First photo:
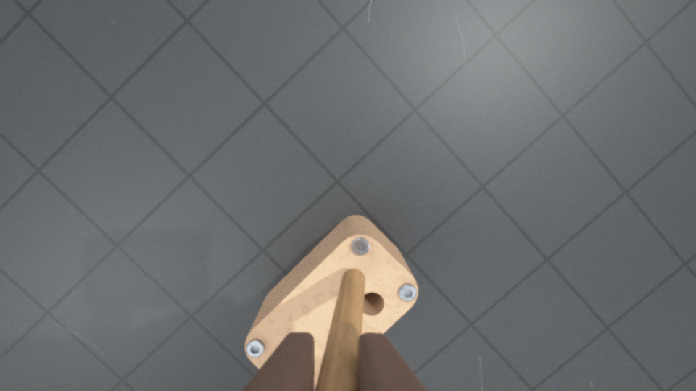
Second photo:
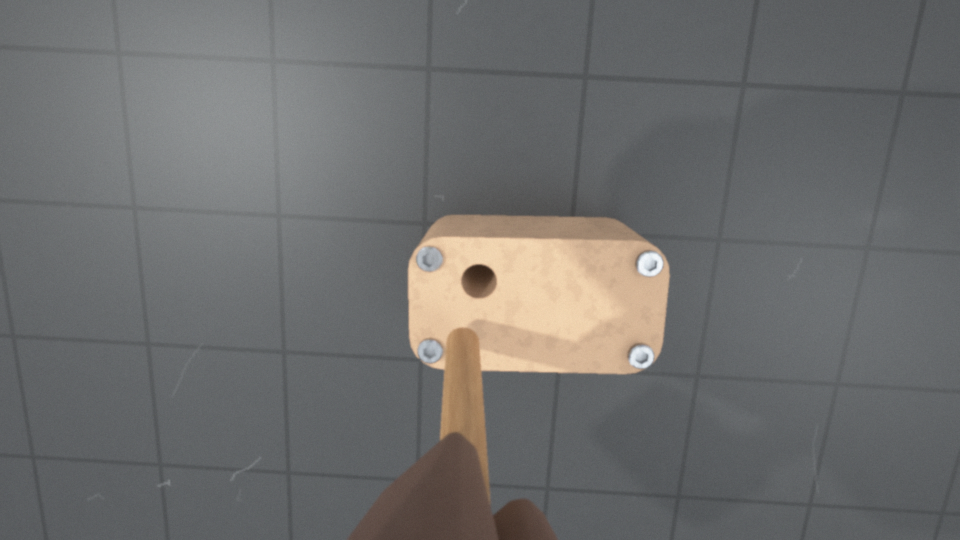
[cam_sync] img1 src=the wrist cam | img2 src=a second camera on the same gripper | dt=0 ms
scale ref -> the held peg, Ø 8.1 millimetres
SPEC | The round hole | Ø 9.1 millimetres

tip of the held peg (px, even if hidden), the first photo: (353, 278)
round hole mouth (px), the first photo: (371, 303)
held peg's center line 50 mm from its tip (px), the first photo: (342, 354)
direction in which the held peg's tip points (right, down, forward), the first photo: [0.07, -0.13, 0.99]
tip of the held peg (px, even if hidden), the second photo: (462, 340)
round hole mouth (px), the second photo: (479, 281)
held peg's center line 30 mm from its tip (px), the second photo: (462, 406)
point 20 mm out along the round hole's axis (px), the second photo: (476, 305)
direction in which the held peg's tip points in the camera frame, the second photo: [-0.03, -0.30, 0.95]
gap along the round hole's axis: 6.7 mm
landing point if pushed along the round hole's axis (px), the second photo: (464, 331)
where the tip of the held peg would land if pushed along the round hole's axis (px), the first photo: (353, 272)
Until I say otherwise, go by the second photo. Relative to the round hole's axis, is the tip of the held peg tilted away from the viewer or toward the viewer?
toward
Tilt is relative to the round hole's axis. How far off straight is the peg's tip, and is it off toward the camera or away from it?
3°, toward the camera
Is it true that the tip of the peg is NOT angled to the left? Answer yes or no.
no
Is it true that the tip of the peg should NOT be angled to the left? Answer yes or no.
yes
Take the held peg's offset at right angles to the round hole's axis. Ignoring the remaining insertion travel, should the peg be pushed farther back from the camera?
No.
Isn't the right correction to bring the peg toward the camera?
Yes
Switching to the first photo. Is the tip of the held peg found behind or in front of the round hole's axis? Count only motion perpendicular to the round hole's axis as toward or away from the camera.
in front
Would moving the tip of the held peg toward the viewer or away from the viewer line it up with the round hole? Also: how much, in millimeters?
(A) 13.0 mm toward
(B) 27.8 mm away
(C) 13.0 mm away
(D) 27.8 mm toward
C
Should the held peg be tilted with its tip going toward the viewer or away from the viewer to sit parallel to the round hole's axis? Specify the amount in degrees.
toward, 1°
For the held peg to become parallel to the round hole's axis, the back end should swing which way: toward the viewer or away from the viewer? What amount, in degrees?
away, 1°
